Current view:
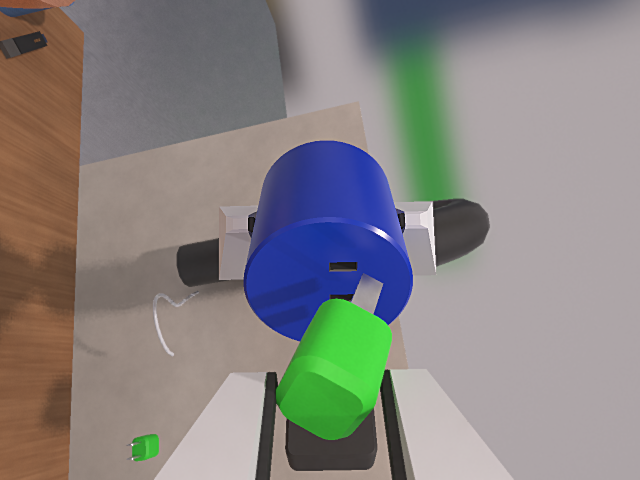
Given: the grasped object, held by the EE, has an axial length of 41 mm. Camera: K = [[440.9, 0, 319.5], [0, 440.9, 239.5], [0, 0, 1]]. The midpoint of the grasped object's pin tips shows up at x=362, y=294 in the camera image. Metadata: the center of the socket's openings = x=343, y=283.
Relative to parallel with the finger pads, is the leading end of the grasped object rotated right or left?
Right
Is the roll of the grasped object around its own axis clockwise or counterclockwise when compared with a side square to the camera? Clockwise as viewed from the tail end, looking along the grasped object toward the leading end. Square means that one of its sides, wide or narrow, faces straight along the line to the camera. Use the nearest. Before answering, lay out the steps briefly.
Across its leading end, its midline runs from x=353, y=288 to x=372, y=299
Square to the camera, that would run from x=352, y=290 to x=373, y=298
So it's rolled about 9° clockwise
Final answer: Clockwise
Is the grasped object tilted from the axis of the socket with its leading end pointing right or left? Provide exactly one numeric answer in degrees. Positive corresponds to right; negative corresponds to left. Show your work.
Leading end at x=362, y=294
30 mm back along its center line: x=333, y=370
If it were straight, that would be at x=373, y=382
The difference has a component of 38.8 px left
At about 4.3 px/mm, that's 38.8 / 4.3 = 9.0 mm
Its tail end leans asin(9.0 / 30) = 17° that way, so its leading end points right
Final answer: 17
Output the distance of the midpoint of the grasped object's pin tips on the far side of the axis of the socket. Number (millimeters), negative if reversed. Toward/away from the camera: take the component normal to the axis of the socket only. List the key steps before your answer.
Leading end at x=362, y=294, socket at x=343, y=283
Gap along the axis ≈ 6.6 mm
Pushed straight in, it lands at x=361, y=279
Its miss has a component of 2.3 px towards the camera
Scale that way ≈ 2.51 px/mm
Offset = 2.3 / 2.51 = 0.9 mm
Final answer: -0.9
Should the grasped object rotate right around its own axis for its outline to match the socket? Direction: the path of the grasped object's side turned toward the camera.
No
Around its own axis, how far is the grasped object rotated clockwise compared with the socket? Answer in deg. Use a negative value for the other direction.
23
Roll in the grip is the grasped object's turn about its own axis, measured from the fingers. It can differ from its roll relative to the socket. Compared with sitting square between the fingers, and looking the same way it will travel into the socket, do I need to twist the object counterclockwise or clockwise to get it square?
counterclockwise
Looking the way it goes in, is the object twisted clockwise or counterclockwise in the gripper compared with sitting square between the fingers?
It's twisted clockwise in the gripper.
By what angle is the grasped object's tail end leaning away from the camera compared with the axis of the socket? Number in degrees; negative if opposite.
-7
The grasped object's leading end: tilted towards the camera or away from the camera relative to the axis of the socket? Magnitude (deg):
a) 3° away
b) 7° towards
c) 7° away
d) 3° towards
c
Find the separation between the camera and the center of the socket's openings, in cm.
13.4 cm
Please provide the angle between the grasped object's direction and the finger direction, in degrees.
19°
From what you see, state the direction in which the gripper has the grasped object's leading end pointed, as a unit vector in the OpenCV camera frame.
[0.31, -0.49, 0.81]
